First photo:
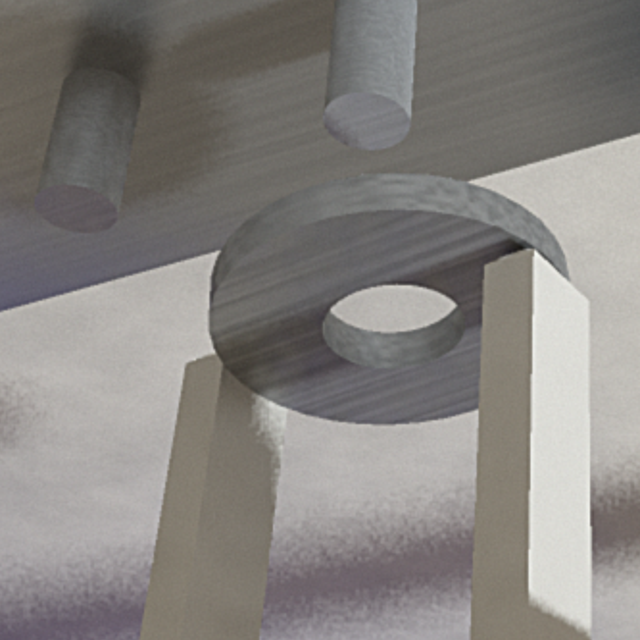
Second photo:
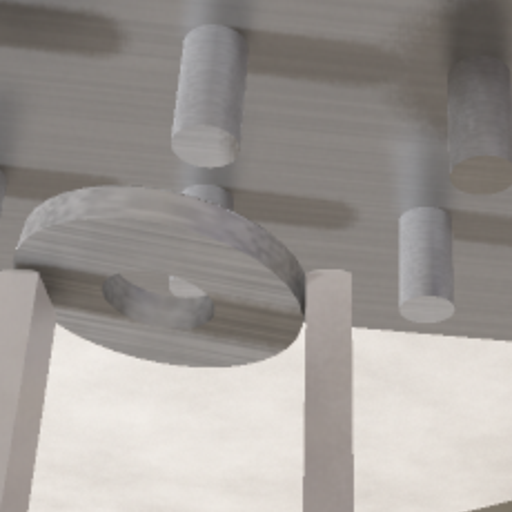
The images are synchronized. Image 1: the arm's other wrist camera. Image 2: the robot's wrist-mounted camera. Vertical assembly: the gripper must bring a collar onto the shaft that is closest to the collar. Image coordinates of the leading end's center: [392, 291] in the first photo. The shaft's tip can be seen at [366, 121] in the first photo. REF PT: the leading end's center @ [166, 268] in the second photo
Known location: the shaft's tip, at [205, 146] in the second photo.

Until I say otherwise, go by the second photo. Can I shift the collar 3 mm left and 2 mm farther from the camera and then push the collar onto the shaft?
Not yet. That move goes the wrong way. Tilt the collar's rear end 6° right, pivoting on its leading end. Shift the collar 3 mm right and 2 mm farther from the camera. Then guide it straight on.
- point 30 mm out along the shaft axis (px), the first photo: [347, 370]
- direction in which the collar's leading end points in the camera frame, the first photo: [-0.11, -0.81, 0.58]
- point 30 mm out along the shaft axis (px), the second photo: [183, 350]
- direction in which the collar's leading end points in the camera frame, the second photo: [0.14, -0.86, 0.50]
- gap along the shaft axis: 21 mm
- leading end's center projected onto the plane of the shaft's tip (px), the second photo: [183, 133]
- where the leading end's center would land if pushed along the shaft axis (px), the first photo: [402, 128]
